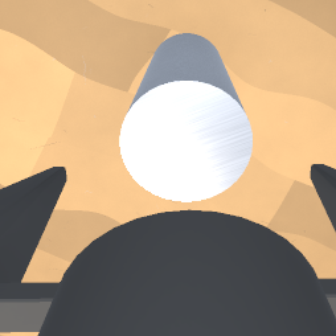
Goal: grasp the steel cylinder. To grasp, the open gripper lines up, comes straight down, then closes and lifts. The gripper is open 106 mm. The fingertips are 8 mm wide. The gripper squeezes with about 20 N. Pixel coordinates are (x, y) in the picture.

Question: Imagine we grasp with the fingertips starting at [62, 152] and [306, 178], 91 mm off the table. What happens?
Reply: It slips out as the fingers close.
